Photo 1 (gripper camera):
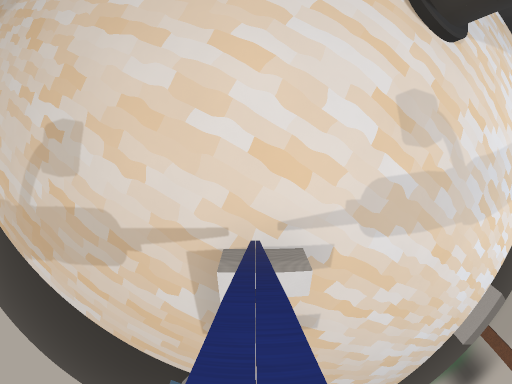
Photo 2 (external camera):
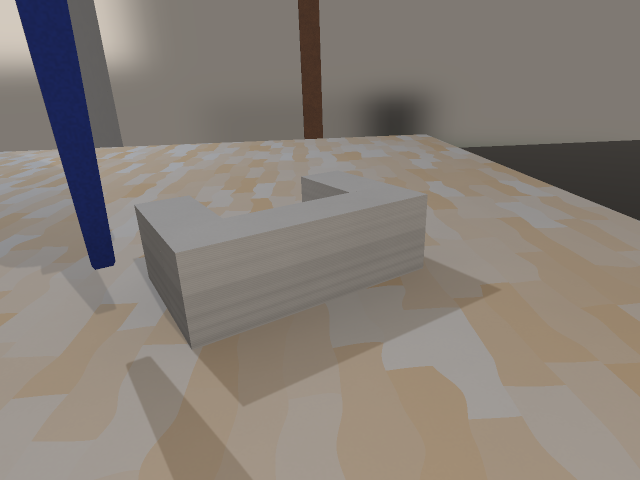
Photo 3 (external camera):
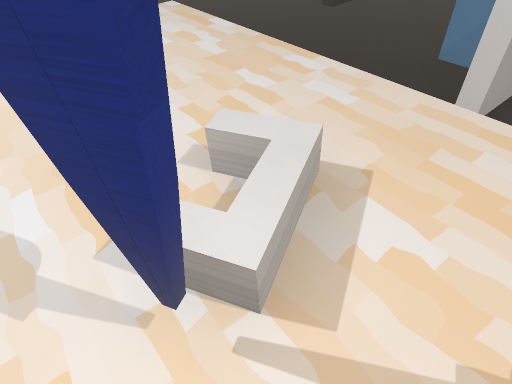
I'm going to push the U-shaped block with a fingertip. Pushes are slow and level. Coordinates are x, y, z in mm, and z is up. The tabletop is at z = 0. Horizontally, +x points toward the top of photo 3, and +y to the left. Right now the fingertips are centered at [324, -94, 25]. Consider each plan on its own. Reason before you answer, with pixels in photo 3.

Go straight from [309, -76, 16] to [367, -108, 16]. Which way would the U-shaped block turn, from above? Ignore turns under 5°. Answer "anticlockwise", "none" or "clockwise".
Center of mass: [248, 195]
Path: [125, 354] to [223, 229]
The line of the push goes through the center of mass.
That leaves almost no lever to turn it.
Answer: none

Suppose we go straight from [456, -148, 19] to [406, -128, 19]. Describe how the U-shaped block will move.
Center of mass: [248, 195]
Path: [292, 122] to [263, 171]
Looking along the push, its line passes 1 mm left of the center of mass.
That leaves almost no lever to turn it.
Answer: It slides along with almost no turn.

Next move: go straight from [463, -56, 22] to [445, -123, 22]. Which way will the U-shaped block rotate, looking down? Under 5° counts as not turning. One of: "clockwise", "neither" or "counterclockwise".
Center of mass: [248, 195]
Path: [156, 119] to [253, 129]
Looking along the push, its line passes 54 mm left of the center of mass.
Pushing on the left turns it clockwise.
Answer: clockwise

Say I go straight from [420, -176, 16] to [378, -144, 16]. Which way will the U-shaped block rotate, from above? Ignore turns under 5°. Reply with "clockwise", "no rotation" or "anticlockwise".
Center of mass: [248, 195]
Path: [343, 156] to [295, 210]
Looking along the push, its line passes 26 mm left of the center of mass.
The fingertip meets that side 75° from head-on, so it slides along it, and the force ends up near the center of mass.
Answer: no rotation

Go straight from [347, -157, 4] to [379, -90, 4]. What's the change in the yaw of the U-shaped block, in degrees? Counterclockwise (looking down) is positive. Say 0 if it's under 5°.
Center of mass: [248, 195]
Path: [329, 275] to [193, 227]
Looking along the push, its line passes 22 mm left of the center of mass.
Pushing on the left turns it clockwise.
Answer: -42

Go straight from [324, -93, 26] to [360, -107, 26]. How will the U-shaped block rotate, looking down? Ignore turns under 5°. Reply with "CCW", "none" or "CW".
Center of mass: [248, 195]
Path: [170, 302] to [217, 226]
Looking along the push, its line passes 1 mm left of the center of mass.
That leaves almost no lever to turn it.
Answer: none

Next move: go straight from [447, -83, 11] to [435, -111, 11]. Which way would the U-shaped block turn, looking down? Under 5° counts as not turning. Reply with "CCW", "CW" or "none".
Center of mass: [248, 195]
Path: [195, 143] to [236, 152]
Looking along the push, its line passes 40 mm left of the center of mass.
Pushing on the left turns it clockwise.
Answer: CW

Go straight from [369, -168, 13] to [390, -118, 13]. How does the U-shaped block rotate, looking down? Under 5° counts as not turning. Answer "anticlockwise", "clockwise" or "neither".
Center of mass: [248, 195]
Path: [346, 224] to [244, 199]
The line of the push goes through the center of mass.
That leaves almost no lever to turn it.
Answer: neither
